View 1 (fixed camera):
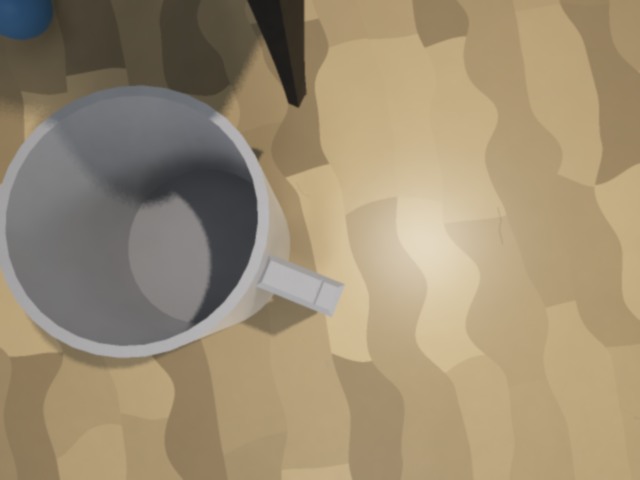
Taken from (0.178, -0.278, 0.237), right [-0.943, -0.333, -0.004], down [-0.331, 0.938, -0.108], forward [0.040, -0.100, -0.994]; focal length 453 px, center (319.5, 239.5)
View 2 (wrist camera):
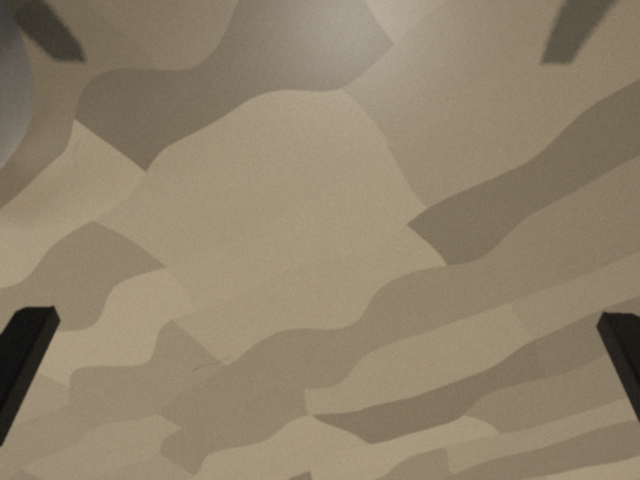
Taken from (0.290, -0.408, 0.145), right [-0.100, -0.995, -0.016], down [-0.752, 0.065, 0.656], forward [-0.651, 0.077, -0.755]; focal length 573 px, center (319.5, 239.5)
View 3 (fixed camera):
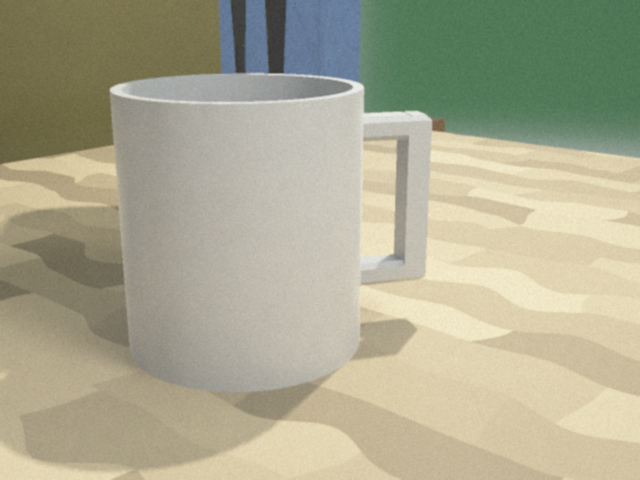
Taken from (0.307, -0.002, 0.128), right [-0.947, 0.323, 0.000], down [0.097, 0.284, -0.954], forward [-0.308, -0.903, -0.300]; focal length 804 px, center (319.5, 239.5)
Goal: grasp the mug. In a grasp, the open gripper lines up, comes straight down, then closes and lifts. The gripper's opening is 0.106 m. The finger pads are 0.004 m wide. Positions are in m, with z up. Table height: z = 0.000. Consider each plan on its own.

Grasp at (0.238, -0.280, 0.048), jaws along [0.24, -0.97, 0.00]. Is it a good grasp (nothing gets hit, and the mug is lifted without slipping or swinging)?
Yes.

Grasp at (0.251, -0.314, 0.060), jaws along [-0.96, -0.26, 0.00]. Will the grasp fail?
Yes.

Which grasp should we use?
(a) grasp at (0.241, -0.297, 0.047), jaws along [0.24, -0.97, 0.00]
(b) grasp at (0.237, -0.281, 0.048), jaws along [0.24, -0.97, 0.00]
(b)

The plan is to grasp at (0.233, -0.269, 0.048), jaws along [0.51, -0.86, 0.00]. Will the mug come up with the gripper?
No

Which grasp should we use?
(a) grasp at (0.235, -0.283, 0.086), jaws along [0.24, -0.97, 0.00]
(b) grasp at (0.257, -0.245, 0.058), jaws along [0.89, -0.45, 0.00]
(a)

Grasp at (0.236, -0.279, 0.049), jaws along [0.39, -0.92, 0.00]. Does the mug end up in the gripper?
Yes.
